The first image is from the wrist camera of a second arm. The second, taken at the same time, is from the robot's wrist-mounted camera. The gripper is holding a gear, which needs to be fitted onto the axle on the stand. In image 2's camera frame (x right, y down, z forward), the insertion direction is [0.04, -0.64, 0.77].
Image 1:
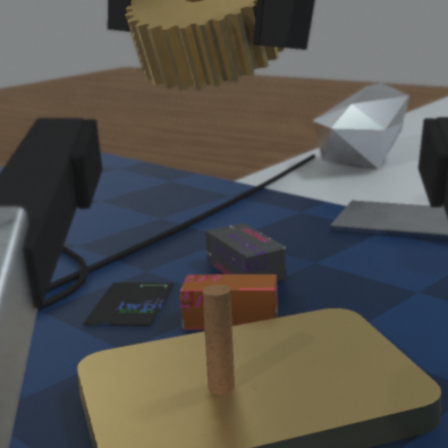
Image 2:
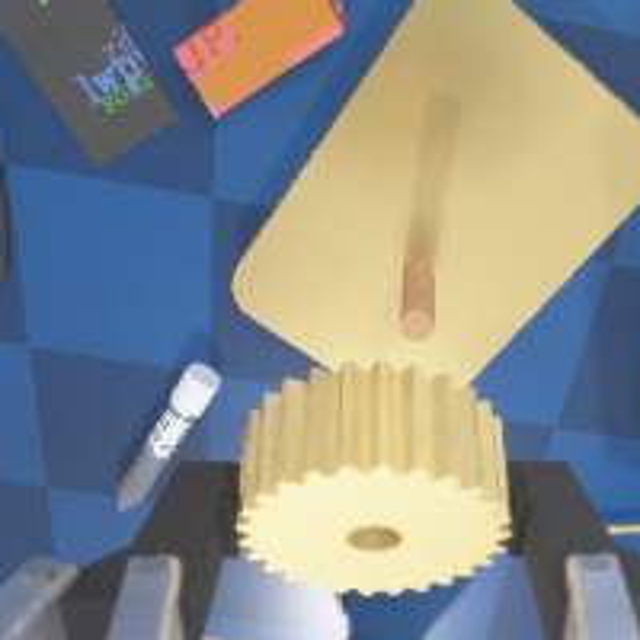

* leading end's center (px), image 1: (214, 53)
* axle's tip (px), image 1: (216, 289)
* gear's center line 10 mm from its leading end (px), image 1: (207, 23)
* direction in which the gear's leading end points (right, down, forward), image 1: [0.19, 0.82, 0.55]
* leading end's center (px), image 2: (373, 442)
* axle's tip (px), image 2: (417, 326)
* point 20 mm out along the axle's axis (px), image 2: (415, 366)
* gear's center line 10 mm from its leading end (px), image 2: (373, 491)
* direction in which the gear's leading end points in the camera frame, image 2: [-0.01, -0.87, 0.49]
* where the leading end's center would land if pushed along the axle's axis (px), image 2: (389, 272)
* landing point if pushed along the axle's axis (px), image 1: (225, 271)
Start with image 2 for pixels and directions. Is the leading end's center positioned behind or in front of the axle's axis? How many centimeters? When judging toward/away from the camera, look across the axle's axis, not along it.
1.4 cm in front
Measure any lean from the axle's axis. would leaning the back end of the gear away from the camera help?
no
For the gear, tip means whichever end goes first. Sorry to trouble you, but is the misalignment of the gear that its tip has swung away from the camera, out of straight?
No
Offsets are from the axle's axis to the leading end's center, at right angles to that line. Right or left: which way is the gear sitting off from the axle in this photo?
left
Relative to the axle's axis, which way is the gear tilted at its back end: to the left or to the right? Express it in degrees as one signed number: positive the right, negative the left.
+4
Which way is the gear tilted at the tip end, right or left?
Left
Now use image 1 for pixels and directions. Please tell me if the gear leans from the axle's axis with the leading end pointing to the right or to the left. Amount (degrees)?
10° right
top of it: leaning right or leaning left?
left
